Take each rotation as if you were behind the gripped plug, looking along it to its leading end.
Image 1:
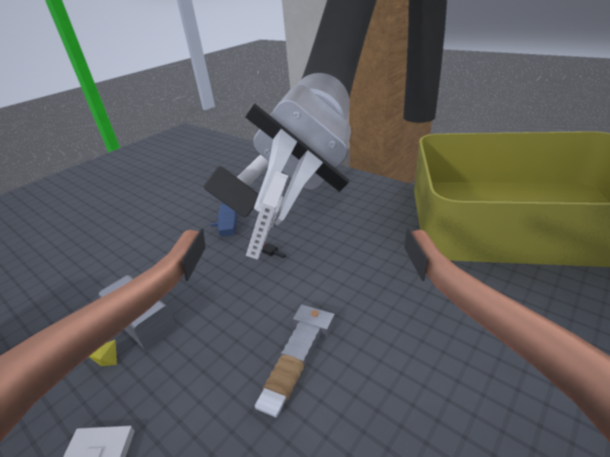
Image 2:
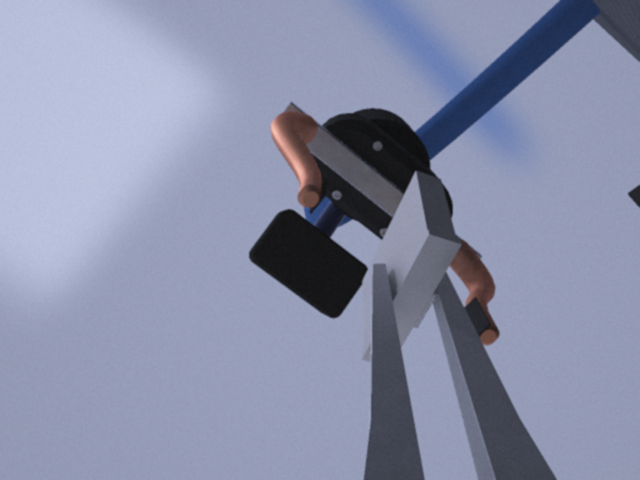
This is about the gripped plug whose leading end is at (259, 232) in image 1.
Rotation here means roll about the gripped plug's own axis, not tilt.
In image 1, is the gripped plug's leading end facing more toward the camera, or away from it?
toward
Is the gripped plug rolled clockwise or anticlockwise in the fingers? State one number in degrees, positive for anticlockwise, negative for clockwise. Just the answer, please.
-19
